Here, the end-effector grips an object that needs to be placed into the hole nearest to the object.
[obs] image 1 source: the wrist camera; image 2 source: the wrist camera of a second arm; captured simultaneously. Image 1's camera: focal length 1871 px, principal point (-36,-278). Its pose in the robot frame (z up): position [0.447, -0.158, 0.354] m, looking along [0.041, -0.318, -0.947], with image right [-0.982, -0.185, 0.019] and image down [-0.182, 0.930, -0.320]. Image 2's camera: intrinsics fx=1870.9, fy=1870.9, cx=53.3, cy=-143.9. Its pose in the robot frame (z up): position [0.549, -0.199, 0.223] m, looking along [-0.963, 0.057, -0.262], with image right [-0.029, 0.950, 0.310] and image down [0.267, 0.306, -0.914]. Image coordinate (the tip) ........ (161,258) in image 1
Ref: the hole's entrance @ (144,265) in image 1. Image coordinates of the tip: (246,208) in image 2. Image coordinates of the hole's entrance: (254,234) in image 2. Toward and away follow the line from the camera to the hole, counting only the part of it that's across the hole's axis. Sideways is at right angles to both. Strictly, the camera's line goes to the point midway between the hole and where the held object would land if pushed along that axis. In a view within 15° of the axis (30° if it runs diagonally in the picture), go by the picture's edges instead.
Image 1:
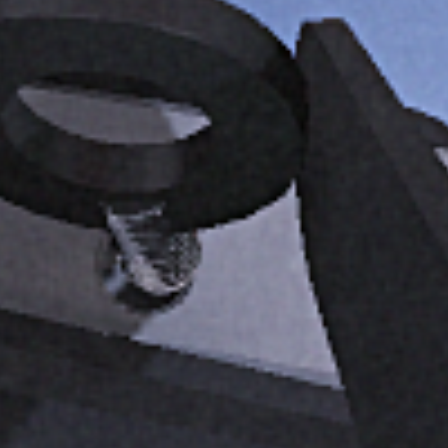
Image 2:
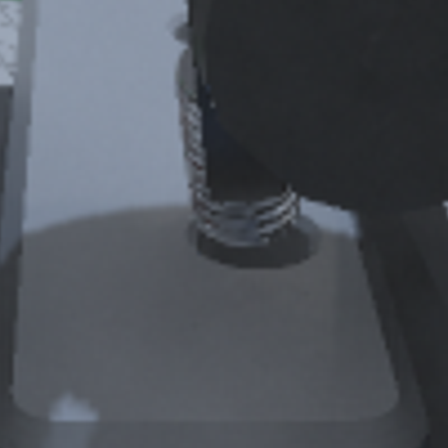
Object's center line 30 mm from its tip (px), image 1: (100,75)
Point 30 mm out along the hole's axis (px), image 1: (188,129)
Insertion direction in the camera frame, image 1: [-0.05, 0.61, 0.79]
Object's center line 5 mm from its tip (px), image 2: (241,158)
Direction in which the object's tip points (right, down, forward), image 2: [0.13, 0.81, 0.57]
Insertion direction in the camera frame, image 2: [0.01, 0.95, 0.30]
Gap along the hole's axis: 1.3 mm
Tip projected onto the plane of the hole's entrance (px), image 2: (245,224)
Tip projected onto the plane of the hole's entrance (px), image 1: (160,263)

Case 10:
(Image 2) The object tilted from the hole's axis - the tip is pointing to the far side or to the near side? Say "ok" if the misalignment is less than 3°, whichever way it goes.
Far side

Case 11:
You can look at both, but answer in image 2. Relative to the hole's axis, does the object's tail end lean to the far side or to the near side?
Near side

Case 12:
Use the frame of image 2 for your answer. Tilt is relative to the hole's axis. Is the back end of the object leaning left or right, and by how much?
Left, 5°

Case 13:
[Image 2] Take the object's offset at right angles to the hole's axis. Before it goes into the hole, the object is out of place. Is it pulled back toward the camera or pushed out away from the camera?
Pushed out

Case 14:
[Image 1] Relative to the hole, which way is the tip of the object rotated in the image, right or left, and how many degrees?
Right, 19 degrees
